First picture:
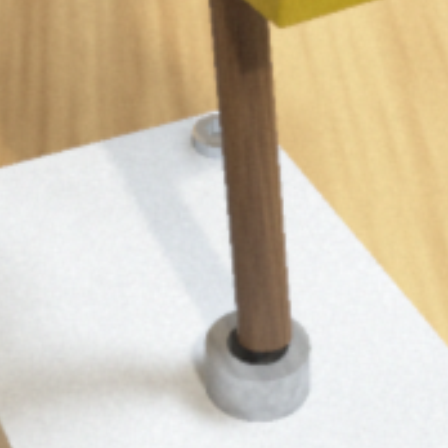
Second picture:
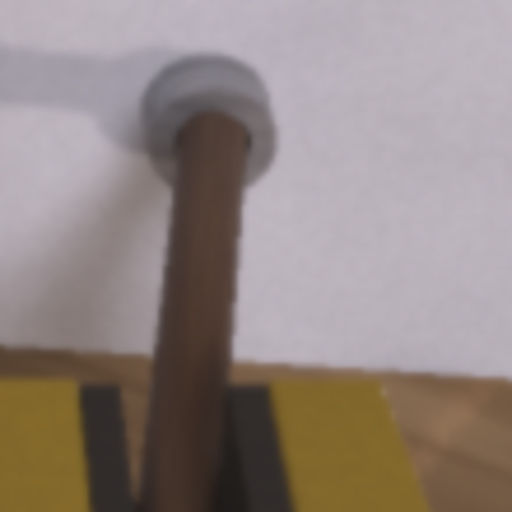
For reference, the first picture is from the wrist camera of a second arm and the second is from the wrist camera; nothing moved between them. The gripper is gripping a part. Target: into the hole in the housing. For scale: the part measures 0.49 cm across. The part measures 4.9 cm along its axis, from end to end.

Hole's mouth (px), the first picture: (257, 343)
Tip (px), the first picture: (265, 335)
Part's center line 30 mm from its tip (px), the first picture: (239, 23)
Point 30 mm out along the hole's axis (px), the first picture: (261, 57)
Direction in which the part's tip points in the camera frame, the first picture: [0.10, 0.95, 0.31]
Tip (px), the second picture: (213, 139)
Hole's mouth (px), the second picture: (212, 144)
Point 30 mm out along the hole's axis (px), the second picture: (268, 427)
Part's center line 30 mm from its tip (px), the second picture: (187, 415)
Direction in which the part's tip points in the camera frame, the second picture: [0.17, -0.40, 0.90]
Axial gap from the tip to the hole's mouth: 0.6 mm
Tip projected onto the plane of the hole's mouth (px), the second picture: (212, 135)
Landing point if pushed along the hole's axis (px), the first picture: (265, 340)
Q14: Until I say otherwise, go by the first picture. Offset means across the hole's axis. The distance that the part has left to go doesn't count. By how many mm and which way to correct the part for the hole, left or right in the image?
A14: 0.7 mm left
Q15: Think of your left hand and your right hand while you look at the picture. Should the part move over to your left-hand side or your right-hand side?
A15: It should move over to the left-hand side.
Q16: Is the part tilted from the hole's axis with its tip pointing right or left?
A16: Right
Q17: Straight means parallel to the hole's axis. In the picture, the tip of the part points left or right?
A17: right
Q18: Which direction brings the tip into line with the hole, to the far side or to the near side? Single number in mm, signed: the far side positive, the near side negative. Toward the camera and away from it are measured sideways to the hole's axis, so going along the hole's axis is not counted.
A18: -0.4
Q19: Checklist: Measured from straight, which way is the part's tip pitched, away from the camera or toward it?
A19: The tip is pitched 8° toward the camera.
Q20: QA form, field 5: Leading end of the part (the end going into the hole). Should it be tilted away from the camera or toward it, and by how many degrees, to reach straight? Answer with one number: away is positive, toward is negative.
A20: 8°
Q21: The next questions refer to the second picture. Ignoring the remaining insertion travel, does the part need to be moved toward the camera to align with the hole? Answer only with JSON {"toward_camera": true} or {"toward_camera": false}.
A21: {"toward_camera": false}
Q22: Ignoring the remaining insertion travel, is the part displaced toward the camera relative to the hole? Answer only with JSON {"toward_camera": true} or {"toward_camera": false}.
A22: {"toward_camera": true}
